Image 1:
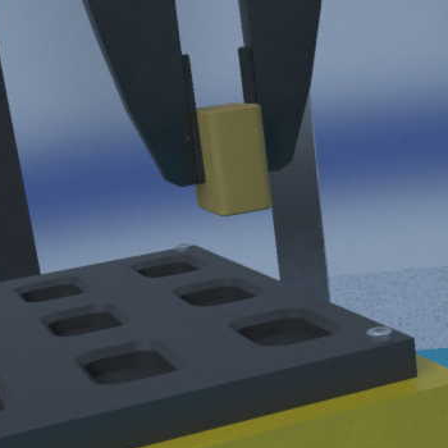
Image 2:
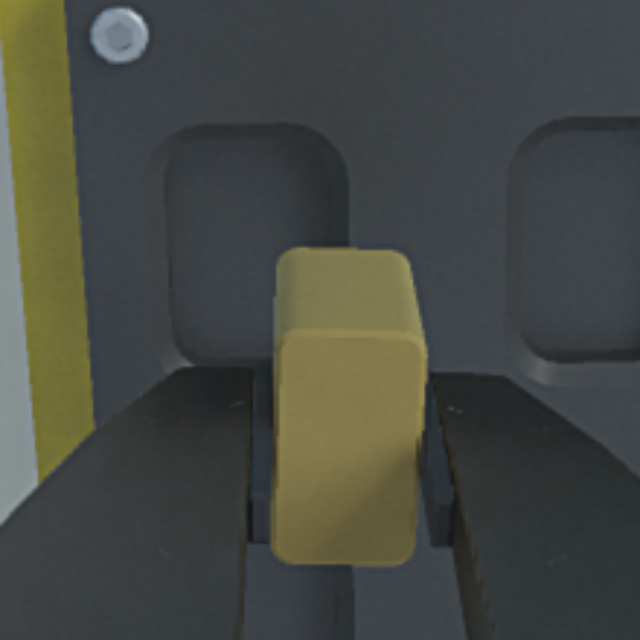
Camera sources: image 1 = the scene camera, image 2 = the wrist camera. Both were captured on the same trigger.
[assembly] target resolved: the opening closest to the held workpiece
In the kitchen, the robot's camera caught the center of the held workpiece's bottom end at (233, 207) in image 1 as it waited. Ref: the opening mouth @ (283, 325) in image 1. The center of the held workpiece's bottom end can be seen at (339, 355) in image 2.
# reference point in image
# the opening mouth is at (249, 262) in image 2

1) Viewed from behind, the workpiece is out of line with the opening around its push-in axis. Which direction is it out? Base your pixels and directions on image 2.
Clockwise
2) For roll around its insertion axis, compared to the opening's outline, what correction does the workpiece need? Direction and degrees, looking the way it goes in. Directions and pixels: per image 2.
Counterclockwise 3°
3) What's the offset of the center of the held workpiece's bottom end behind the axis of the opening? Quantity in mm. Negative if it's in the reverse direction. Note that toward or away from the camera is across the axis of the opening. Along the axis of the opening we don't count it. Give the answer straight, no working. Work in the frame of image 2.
-1
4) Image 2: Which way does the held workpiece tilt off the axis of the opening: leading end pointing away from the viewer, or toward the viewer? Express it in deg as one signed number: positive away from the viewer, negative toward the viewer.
0
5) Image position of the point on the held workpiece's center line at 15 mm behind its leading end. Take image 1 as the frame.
(225, 140)
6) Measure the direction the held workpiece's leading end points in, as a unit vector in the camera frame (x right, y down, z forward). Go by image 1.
[0.12, 0.94, 0.30]
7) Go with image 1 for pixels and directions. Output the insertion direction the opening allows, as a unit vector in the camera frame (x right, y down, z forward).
[0.12, 0.94, 0.30]
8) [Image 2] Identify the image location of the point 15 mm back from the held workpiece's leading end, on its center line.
(344, 418)
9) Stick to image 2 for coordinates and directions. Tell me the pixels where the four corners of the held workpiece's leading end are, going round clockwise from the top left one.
(282, 250), (405, 254), (394, 455), (276, 452)
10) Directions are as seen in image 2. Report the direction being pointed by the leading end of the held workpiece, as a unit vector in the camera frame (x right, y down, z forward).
[-0.03, -0.38, 0.92]
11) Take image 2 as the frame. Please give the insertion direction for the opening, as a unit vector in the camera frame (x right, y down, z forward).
[-0.03, -0.38, 0.92]
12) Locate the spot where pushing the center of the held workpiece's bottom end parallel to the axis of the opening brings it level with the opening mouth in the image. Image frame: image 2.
(332, 257)
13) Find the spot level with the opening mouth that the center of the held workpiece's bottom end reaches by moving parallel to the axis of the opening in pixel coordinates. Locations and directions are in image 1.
(249, 334)
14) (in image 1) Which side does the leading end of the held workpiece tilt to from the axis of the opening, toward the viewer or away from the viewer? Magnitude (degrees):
0 degrees
